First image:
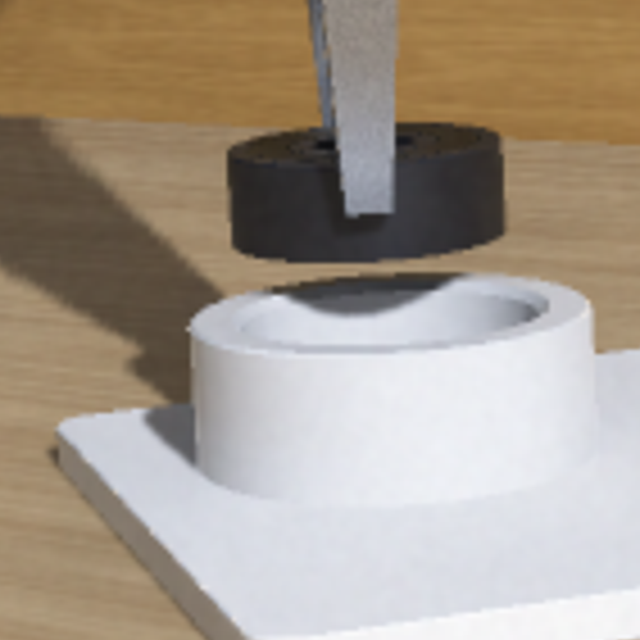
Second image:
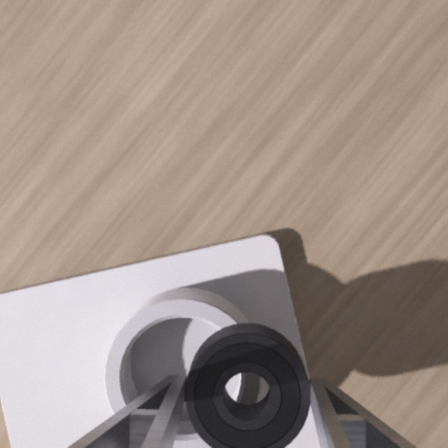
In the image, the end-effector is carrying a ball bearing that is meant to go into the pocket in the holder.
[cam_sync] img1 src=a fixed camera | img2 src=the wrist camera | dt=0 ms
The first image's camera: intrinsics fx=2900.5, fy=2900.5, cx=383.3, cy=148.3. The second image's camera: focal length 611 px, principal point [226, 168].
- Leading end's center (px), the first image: [368, 236]
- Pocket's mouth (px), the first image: [390, 310]
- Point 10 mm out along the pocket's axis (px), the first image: [385, 213]
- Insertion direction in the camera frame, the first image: [0.05, 0.99, 0.15]
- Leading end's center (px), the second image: [247, 382]
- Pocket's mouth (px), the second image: [182, 377]
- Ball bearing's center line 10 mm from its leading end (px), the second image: [247, 396]
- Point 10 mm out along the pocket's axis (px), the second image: [177, 391]
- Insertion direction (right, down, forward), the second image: [0.03, 0.01, 1.00]
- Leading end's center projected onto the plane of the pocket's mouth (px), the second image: [247, 375]
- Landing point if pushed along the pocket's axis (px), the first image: [371, 280]

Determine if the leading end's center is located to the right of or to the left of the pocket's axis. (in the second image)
Right

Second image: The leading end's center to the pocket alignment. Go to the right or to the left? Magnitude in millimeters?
Left, 16.5 mm

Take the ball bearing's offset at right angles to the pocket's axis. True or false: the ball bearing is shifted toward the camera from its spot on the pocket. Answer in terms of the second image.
True

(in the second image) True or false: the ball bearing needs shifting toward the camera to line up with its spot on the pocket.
False

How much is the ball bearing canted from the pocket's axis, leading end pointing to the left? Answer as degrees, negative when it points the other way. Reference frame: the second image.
-1

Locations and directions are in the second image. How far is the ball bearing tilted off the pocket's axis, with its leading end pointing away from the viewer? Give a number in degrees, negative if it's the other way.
0

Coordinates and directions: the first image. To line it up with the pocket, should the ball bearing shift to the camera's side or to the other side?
the camera's side
